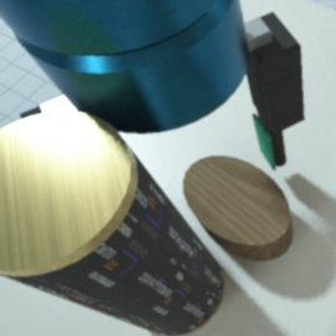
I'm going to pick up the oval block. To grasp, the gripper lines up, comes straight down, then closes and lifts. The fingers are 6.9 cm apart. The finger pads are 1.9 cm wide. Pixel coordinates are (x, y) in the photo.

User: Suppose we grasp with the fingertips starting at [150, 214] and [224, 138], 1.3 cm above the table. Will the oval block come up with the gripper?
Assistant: No
